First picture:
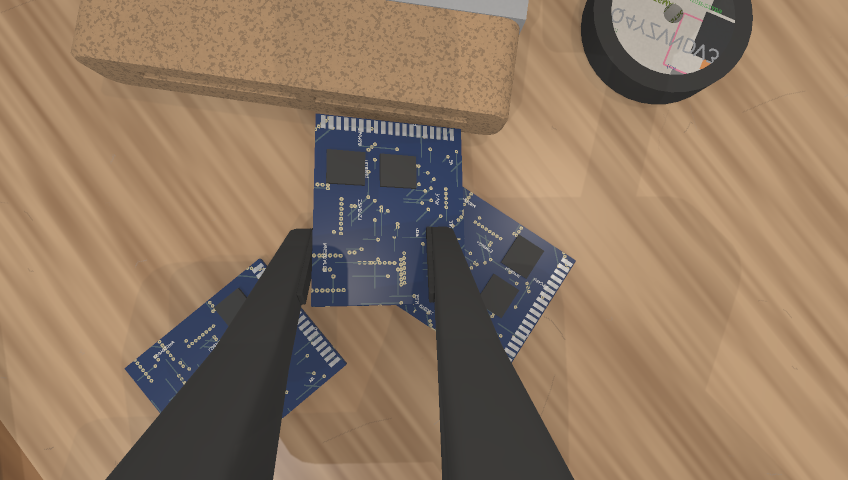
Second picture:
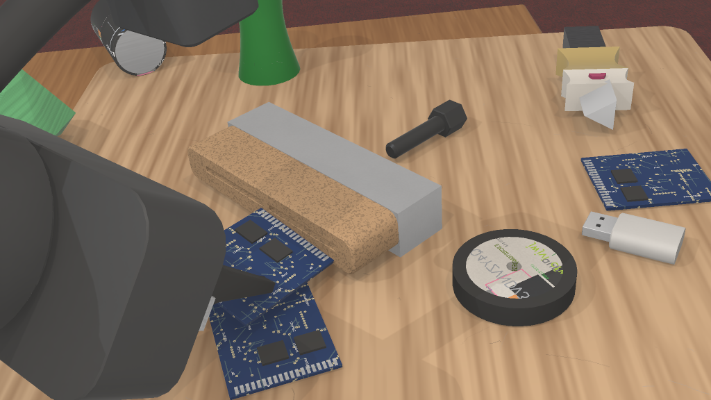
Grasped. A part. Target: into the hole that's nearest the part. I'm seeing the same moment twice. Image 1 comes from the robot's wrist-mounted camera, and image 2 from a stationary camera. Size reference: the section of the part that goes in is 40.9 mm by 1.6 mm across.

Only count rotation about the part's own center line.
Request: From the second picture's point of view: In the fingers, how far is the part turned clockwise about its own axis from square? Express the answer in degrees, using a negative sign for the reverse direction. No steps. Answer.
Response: 14

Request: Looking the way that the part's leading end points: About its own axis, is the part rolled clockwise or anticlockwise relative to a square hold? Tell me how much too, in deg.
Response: clockwise, 14°

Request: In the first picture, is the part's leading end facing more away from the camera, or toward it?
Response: away
